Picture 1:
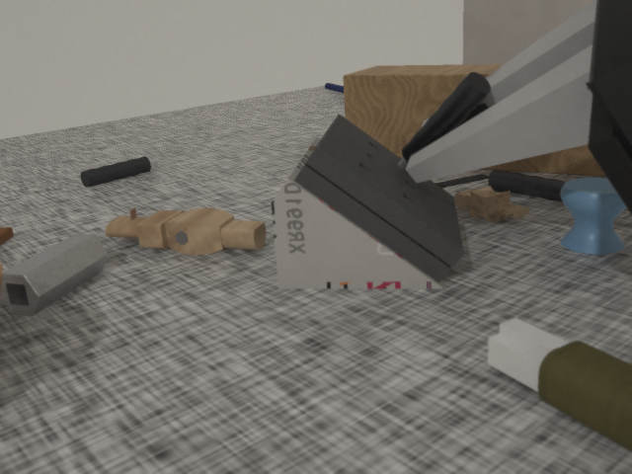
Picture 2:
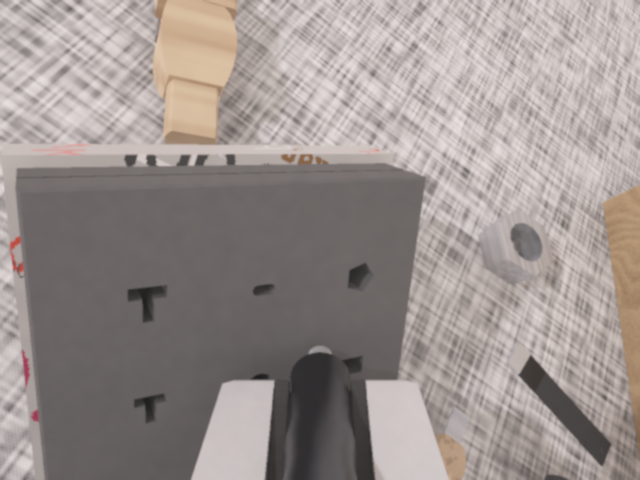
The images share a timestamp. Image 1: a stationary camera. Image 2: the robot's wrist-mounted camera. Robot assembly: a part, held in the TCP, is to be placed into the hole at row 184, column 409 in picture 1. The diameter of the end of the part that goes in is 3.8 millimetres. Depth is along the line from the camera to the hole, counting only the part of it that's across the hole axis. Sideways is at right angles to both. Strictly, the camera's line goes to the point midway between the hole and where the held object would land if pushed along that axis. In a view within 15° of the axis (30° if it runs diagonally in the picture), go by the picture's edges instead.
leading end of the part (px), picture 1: (402, 167)
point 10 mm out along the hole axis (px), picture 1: (428, 160)
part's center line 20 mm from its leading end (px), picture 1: (436, 129)
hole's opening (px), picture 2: (259, 385)
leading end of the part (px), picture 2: (320, 356)
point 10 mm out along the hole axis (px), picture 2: (286, 424)
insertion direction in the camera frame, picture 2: [-0.46, -0.31, 0.83]
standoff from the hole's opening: 1.4 mm
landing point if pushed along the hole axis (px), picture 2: (315, 351)
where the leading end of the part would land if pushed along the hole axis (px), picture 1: (400, 170)
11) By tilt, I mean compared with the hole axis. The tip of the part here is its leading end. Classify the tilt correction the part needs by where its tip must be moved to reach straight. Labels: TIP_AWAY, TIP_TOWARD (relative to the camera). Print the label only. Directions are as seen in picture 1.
TIP_TOWARD
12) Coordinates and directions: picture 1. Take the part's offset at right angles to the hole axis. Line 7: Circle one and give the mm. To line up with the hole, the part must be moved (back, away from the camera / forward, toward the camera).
Forward, toward the camera, 8.7 mm
